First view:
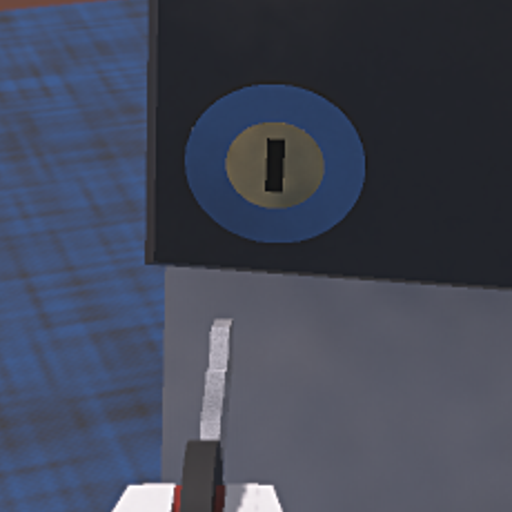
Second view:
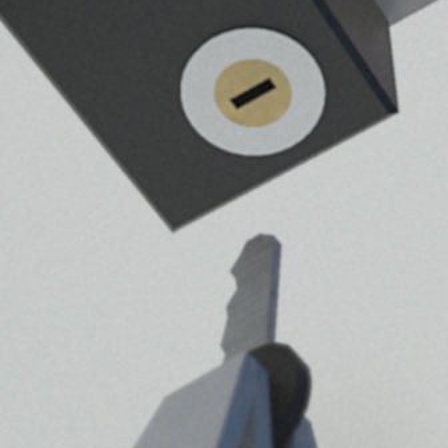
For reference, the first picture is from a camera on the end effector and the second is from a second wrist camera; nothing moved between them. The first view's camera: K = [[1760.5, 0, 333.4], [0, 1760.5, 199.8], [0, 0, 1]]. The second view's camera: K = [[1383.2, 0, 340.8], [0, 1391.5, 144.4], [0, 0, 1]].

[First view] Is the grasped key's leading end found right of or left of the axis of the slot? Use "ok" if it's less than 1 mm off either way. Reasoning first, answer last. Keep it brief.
Tip at (223, 327), slot at (275, 165)
Gap along the axis ≈ 43.4 mm
Pushed straight in, it lands at (250, 164)
Its miss has a component of 24.9 px left
Scale that way ≈ 6.79 px/mm
Offset = 24.9 / 6.79 = 3.7 mm
Answer: Left
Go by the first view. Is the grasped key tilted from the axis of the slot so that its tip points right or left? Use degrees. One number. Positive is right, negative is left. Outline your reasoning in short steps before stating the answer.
Tip at (223, 327)
30 mm back along its center line: (209, 477)
If it were straight, that would be at (200, 477)
The difference has a component of 9.1 px right
At about 9.01 px/mm, that's 9.1 / 9.01 = 1.0 mm
Its back end leans asin(1.0 / 30) = 2° that way, so its tip points left
Answer: -2
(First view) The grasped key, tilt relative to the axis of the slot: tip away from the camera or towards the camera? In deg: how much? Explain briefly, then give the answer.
If it were straight, the grasped key would be seen about 34° from end-on
It's seen about 34° from end-on
Its back end leans 34 - 34 = 0°
Answer: 0°
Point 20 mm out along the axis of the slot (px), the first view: (265, 234)
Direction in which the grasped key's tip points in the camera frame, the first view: [0.00, -0.49, 0.87]
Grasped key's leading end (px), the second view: (257, 241)
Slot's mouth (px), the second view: (252, 93)
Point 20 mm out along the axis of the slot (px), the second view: (249, 149)
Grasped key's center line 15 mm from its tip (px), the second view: (251, 297)
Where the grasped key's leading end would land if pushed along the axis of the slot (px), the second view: (264, 108)
